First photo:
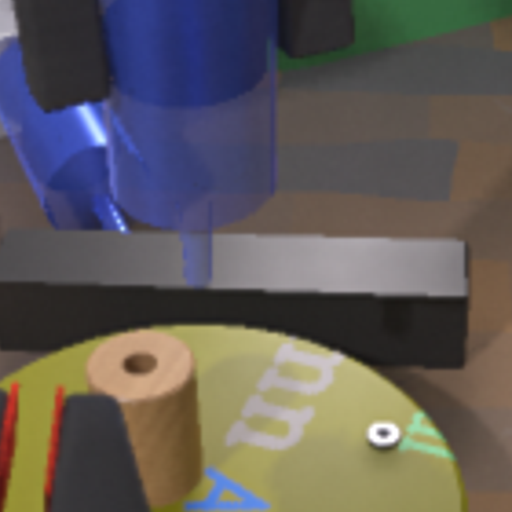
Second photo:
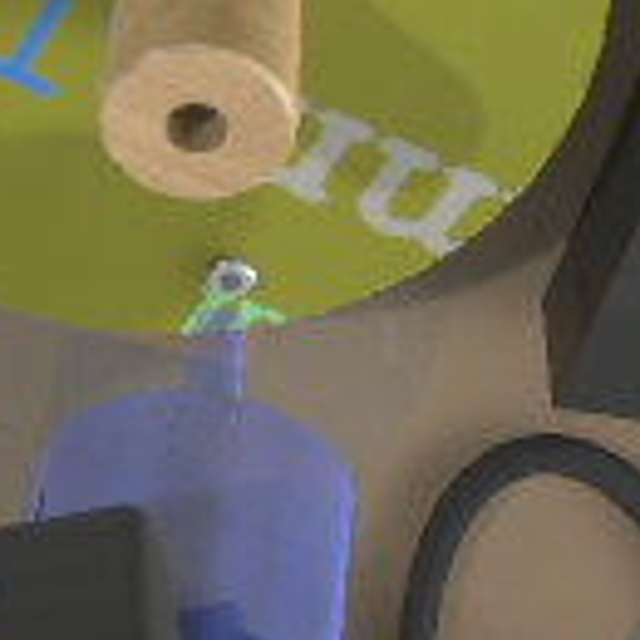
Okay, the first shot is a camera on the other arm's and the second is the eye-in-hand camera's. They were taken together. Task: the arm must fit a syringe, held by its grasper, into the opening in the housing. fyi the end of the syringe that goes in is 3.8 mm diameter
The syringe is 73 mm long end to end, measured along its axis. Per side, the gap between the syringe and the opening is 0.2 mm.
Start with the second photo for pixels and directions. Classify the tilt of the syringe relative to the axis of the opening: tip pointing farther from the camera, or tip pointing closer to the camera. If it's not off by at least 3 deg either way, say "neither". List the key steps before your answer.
If it were straight, the syringe would be seen about 45° from end-on
It's seen about 47° from end-on
Its tail end leans 47 - 45 = 2° farther from the camera, so its tip points closer to the camera
Answer: neither
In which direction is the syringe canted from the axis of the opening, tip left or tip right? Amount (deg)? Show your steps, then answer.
Tip at [220, 322]
20 mm back along its center line: [182, 566]
If it were straight, that would be at [197, 563]
The difference has a component of 14.5 px left
At about 17.39 px/mm, that's 14.5 / 17.39 = 0.8 mm
Its tail end leans asin(0.8 / 20) = 2° that way, so its tip points right
Answer: Right, 2 deg
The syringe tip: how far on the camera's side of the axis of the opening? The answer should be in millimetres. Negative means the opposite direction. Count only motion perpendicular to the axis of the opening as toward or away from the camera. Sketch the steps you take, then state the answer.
The second photo: tip at [220, 322], opening at [195, 128]
The first photo: tip at [198, 278], opening at [139, 363]
Let g be the gap along the axis, d the offset away from the second photo's camera, and s the offset to the right in the second photo
s ≈ 2.8 mm
In the second photo it looks 12.5 mm out along the axis: 0.64 g + 0.77 d - 0.01 s = 12.5
In the first photo it looks 8.0 mm across the axis (right is positive): 1.0 d + 0.1 s = 8.0
Solving: g = 10.3 mm, d = 7.7 mm
Answer: -7.7
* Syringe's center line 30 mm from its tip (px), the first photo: [187, 58]
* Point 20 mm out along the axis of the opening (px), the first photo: [125, 228]
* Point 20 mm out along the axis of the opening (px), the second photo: [172, 342]
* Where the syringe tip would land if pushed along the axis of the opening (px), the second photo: [229, 217]
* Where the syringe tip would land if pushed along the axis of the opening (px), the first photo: [203, 346]
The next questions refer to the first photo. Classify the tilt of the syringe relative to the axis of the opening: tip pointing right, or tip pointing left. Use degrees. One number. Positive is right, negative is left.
-1
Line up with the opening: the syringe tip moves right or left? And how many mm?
Left, 8.0 mm
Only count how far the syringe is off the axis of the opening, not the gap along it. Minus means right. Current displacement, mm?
-8.0 mm
